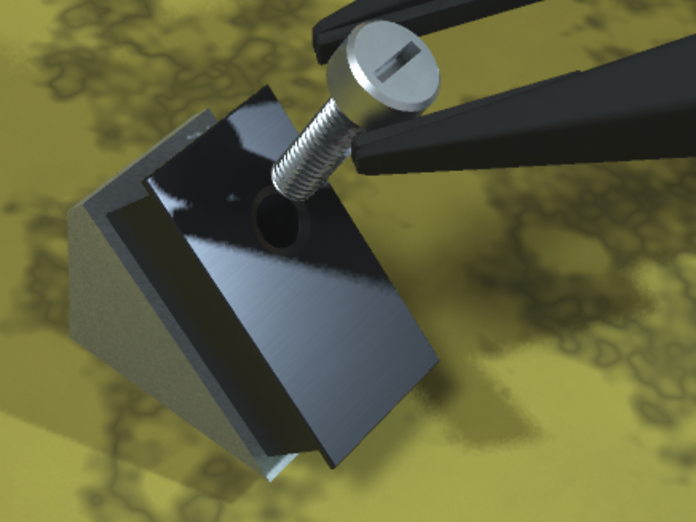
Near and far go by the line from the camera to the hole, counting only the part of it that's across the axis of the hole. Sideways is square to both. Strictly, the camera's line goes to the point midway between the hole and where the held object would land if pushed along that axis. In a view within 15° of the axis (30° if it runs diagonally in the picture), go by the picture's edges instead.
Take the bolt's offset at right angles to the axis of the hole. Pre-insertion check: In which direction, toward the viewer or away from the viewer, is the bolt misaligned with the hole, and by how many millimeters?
Away from the viewer, 3.2 mm
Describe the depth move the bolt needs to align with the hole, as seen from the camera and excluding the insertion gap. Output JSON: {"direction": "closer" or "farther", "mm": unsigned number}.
{"direction": "closer", "mm": 3.2}
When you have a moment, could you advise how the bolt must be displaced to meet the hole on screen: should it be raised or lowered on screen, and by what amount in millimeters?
Lowered, 6.6 mm
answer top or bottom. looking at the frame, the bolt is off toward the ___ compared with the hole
top
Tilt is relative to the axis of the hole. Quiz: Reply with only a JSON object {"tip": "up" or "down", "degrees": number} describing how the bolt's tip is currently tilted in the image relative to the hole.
{"tip": "down", "degrees": 18}
